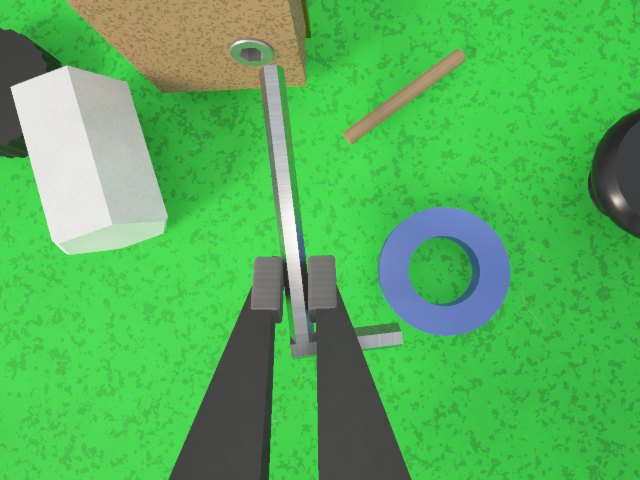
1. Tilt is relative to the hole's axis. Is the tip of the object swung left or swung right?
It's swung left.
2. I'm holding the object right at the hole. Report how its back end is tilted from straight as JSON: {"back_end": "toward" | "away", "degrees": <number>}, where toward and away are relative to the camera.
{"back_end": "away", "degrees": 5}
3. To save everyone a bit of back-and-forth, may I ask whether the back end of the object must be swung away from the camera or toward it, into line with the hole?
Toward
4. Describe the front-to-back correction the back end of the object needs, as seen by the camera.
Leaning toward the camera
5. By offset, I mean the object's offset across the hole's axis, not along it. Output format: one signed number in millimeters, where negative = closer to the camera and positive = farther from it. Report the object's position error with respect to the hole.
-4.5
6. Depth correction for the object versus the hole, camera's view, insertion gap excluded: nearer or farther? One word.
farther
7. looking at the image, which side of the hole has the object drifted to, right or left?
right
